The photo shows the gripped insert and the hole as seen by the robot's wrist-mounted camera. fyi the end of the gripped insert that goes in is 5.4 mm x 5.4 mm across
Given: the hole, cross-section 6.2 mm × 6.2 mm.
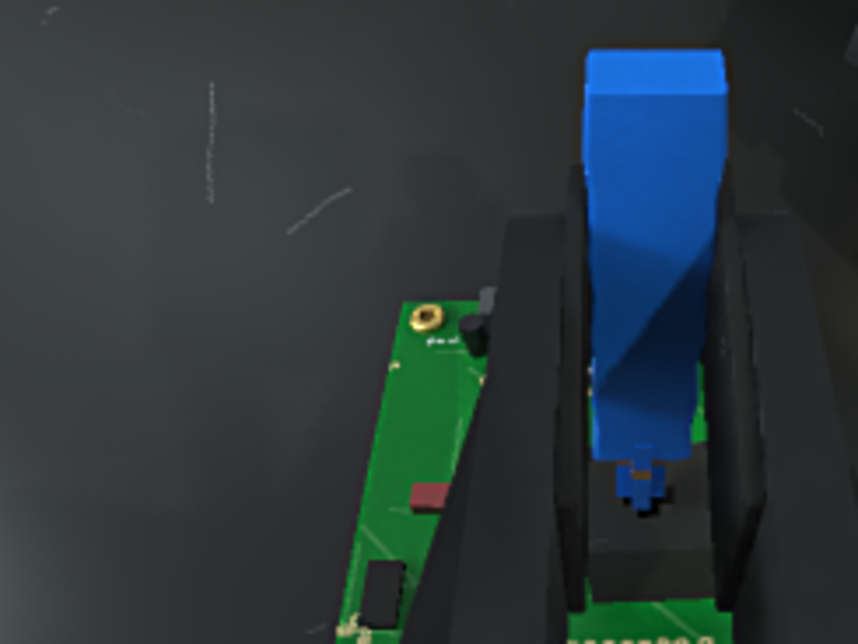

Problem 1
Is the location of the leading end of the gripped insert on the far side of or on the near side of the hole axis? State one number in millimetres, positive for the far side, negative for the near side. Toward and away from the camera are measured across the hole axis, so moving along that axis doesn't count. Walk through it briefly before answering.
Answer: Tip at (640, 490), hole at (648, 495)
Gap along the axis ≈ 2.7 mm
Pushed straight in, it lands at (641, 501)
Its miss has a component of 5.4 px to the near side
Scale that way ≈ 6.84 px/mm
Offset = 5.4 / 6.84 = 0.8 mm
So: -0.8
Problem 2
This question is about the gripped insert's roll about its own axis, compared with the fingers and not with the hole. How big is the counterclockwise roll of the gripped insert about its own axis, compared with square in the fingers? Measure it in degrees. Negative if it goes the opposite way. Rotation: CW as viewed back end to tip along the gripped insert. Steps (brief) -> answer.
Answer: Across its tip, its midline runs from (617, 490) to (663, 489)
Square in the fingers, that would run from (617, 490) to (663, 489)
So it's rolled about 0°
So: 0
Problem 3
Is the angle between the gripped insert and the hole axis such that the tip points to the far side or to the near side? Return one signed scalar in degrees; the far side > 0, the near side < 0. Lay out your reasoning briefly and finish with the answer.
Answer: If it were straight, the gripped insert would be seen about 33° from end-on
It's seen about 26° from end-on
Its back end leans 33 - 26 = 7° to the near side, so its tip points to the far side
So: 7
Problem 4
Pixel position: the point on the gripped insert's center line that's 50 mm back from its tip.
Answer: (651, 210)
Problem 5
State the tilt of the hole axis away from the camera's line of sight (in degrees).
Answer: 32°
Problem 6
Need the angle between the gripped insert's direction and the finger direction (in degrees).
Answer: 90°
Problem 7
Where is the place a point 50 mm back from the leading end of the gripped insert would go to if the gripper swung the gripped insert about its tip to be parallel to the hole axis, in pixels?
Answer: (608, 164)
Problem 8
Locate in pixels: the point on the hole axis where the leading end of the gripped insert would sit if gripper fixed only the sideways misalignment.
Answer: (647, 483)
